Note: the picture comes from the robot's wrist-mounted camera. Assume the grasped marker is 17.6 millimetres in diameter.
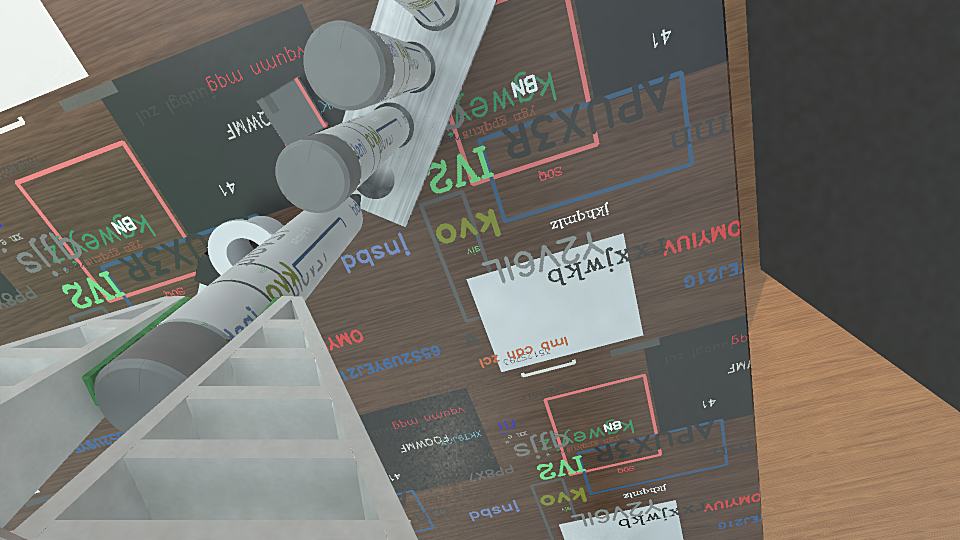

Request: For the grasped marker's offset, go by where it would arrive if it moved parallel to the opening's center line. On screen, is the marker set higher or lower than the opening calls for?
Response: lower

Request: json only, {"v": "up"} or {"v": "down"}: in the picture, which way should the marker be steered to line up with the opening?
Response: {"v": "up"}
